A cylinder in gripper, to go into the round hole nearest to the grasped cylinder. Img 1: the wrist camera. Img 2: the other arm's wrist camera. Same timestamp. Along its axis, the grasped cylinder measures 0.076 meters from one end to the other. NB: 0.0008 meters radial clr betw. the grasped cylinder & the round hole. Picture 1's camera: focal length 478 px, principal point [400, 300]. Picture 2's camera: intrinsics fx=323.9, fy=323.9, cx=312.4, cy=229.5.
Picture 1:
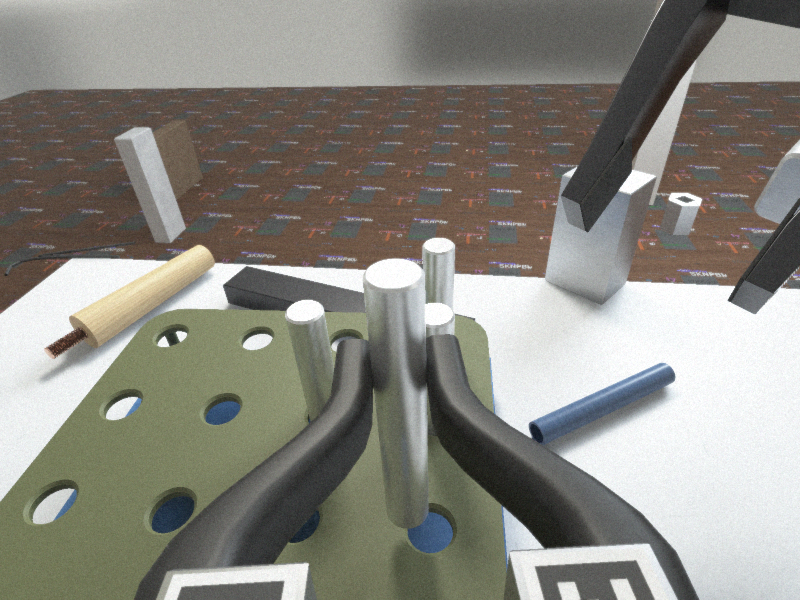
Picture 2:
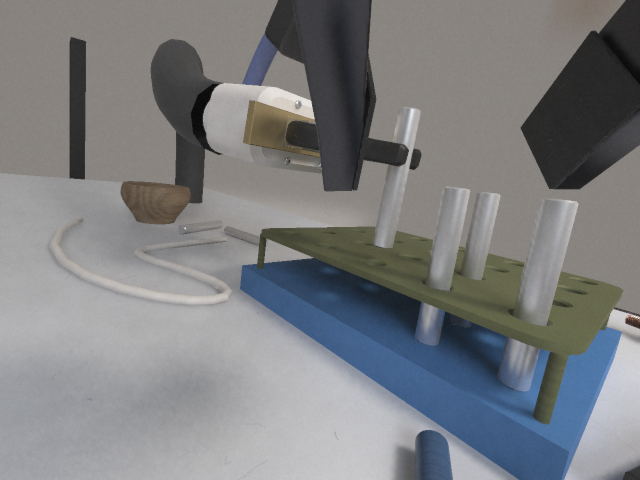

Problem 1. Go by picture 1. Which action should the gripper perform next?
Tilt the cylinder's rear end 2° closer to the camera, pivoting on its tip. Shift the cylinder 0.60 cm right. Then slide it straight in.
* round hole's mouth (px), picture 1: [430, 527]
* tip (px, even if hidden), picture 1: [407, 509]
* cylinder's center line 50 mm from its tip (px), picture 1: [399, 375]
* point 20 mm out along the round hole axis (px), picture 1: [429, 488]
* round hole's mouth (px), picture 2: [373, 262]
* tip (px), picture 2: [382, 246]
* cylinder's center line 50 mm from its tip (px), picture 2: [400, 158]
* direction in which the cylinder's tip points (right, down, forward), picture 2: [-0.15, 0.97, 0.19]
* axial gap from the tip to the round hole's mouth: 0.89 cm
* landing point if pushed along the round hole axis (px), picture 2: [379, 261]
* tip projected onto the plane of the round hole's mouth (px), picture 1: [408, 526]
